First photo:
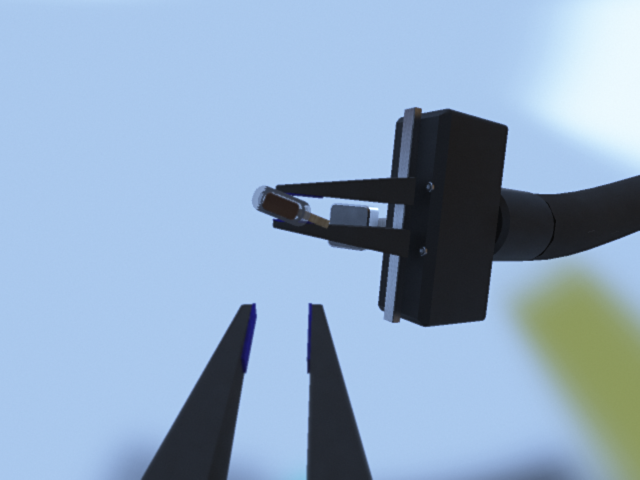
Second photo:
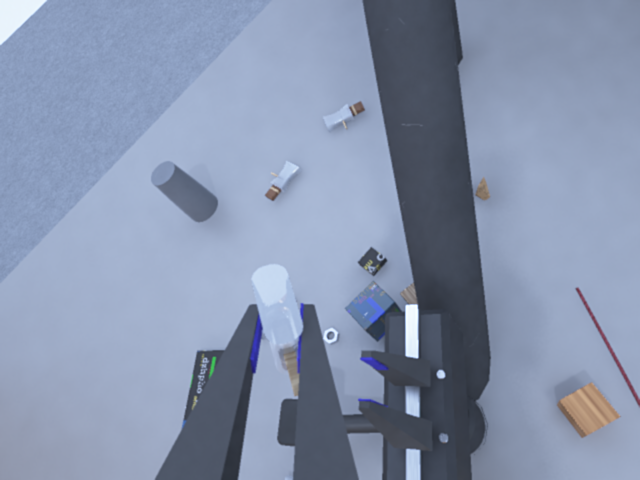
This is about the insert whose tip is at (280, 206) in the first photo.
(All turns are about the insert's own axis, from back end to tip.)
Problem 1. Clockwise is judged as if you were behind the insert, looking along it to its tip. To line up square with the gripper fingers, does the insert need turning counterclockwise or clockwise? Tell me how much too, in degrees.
clockwise, 17°
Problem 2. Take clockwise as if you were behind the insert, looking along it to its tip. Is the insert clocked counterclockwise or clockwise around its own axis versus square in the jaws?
counterclockwise
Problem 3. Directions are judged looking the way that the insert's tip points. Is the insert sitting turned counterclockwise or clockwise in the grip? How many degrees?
counterclockwise, 17°
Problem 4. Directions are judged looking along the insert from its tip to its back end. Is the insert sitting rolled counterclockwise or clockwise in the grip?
clockwise
